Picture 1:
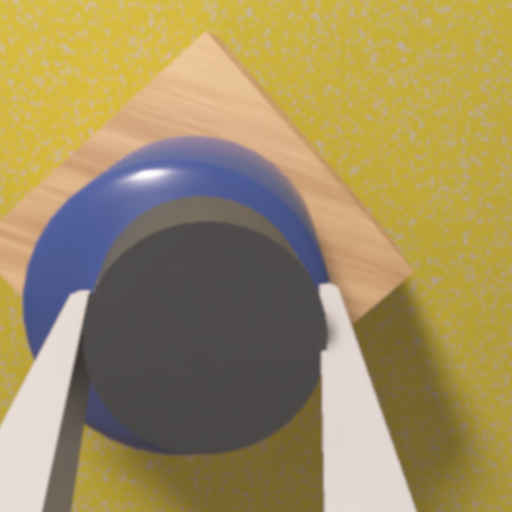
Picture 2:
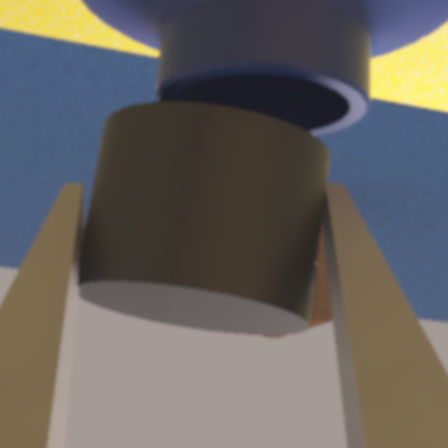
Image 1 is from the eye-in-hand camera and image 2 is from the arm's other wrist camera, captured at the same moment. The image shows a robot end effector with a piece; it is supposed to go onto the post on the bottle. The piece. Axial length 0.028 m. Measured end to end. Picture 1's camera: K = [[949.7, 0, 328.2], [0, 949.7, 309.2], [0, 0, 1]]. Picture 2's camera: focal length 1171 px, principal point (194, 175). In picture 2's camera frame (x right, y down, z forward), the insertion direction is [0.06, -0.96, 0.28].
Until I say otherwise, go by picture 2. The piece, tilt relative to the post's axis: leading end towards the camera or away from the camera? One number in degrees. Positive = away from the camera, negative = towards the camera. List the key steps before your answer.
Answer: Leading end at (217, 142)
20 mm back along its center line: (198, 263)
If it were straight, that would be at (210, 264)
The difference has a component of 0.1 px away from the camera
At about 1.37 px/mm, that's 0.1 / 1.37 = 0.1 mm
Its rear end leans asin(0.1 / 20) = 0° that way
So: 0
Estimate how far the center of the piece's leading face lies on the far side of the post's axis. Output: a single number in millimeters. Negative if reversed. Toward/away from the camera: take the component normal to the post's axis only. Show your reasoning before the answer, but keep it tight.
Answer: Picture 2: leading end at (217, 142), post at (262, 106)
Picture 1: leading end at (202, 298), post at (170, 342)
Let g be the gap along the axis, d the offset away from picture 2's camera, and s the offset to the right in picture 2
s ≈ -6.8 mm
In picture 2 it looks 6.0 mm out along the axis: 0.94 g + 0.34 d + 0.01 s = 6.0
In picture 1 it looks -9.2 mm out along the axis: 0.31 g - 0.88 d + 0.36 s = -9.2
Solving: g = 3.3 mm, d = 8.8 mm
So: 8.8
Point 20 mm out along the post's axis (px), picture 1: (158, 378)
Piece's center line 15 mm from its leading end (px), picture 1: (205, 320)
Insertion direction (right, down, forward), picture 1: [-0.06, -0.26, 0.96]
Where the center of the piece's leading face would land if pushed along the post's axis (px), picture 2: (218, 122)
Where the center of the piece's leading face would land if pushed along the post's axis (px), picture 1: (203, 293)
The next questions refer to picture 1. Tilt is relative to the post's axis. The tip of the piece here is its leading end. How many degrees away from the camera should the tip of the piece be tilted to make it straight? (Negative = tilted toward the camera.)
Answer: -2°
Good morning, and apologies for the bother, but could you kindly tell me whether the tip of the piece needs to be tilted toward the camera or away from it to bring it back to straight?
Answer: Toward
